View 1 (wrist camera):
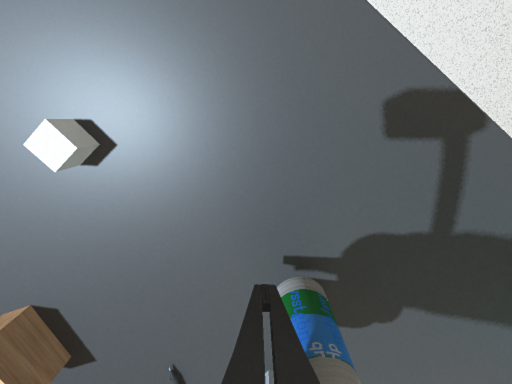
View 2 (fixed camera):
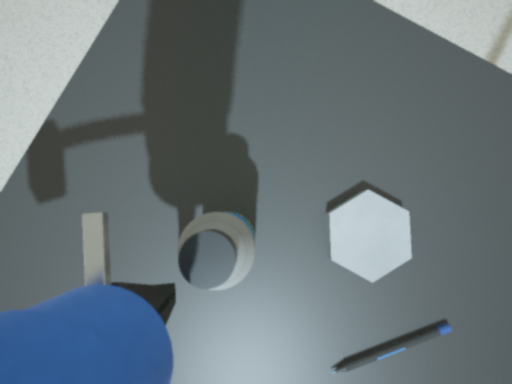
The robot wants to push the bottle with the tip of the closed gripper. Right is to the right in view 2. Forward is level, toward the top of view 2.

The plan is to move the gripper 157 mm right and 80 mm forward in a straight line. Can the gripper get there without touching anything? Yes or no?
No
